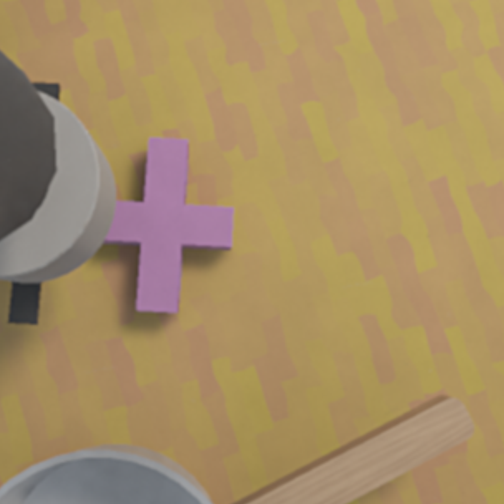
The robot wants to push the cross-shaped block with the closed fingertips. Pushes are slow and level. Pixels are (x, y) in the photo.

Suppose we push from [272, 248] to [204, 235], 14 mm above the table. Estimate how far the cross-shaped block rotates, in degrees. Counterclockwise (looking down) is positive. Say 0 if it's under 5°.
0
